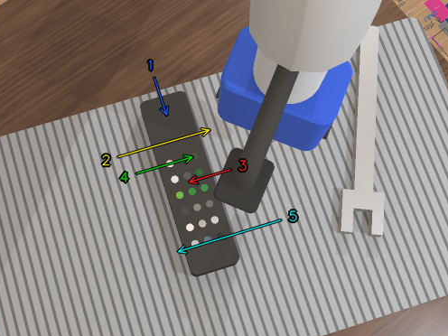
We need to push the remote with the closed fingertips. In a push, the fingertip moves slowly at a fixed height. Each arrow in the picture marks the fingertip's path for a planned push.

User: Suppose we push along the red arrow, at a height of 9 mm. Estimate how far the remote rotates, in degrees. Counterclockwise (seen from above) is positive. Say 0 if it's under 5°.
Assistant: 0
